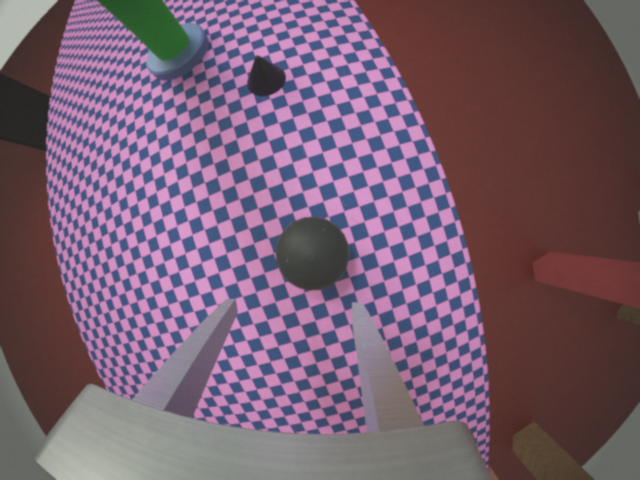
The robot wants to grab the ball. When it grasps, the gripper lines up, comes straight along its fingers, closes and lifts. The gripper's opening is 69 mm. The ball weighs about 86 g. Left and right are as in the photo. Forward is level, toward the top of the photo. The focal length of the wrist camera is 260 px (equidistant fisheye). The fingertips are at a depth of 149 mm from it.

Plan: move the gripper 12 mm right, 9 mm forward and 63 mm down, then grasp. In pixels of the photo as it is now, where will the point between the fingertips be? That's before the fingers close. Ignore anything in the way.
(316, 274)

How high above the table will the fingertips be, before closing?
50 mm

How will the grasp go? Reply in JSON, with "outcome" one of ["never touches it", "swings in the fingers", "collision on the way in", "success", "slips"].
{"outcome": "slips"}
